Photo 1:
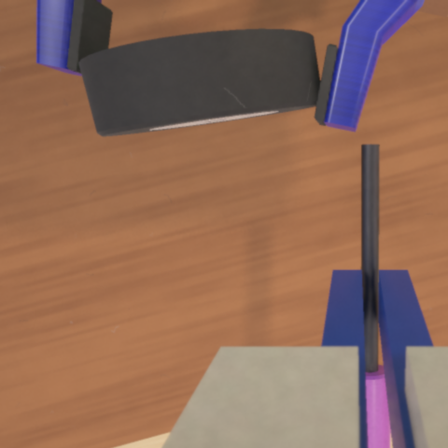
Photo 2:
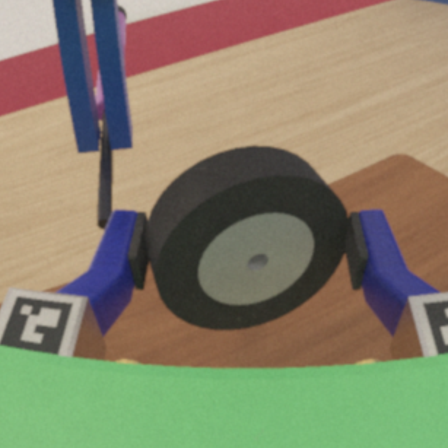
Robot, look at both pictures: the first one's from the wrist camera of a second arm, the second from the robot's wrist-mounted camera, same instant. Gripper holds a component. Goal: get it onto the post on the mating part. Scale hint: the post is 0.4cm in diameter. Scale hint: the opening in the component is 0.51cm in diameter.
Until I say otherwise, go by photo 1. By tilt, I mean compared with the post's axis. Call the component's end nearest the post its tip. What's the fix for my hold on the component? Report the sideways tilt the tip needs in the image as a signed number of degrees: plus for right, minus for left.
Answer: -9°
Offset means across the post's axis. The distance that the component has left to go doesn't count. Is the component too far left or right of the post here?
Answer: left
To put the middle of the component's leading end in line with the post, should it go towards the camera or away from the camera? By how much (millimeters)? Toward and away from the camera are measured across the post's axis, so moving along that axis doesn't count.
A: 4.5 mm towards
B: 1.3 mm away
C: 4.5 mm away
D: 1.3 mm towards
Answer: A
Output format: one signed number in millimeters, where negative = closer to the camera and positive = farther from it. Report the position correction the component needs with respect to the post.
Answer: -4.5
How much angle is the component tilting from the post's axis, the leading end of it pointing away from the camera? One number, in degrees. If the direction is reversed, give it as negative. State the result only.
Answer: 7
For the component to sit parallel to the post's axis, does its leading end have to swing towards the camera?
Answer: Yes
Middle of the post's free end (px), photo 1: (370, 144)
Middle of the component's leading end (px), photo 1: (215, 120)
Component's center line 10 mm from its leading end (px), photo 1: (205, 72)
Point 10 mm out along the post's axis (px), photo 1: (370, 97)
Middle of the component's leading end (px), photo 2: (238, 226)
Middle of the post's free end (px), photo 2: (104, 224)
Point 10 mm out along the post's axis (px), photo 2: (104, 254)
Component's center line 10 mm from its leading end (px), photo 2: (252, 251)
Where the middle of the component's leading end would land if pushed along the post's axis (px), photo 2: (234, 211)
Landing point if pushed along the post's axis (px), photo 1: (216, 145)
